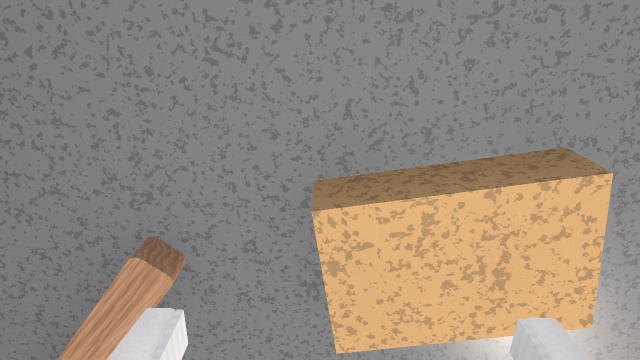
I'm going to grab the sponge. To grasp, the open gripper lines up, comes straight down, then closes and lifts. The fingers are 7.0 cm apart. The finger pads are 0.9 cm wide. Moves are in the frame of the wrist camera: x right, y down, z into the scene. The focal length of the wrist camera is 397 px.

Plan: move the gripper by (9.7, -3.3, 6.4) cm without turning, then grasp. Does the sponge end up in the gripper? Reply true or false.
false

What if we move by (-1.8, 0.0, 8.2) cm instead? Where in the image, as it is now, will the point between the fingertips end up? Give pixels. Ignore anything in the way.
(292, 256)

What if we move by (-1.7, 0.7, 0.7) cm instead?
(274, 349)

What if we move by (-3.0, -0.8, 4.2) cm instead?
(245, 254)

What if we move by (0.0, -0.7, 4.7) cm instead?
(338, 256)

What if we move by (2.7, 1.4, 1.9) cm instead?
(445, 357)

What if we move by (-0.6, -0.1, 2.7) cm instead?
(322, 289)
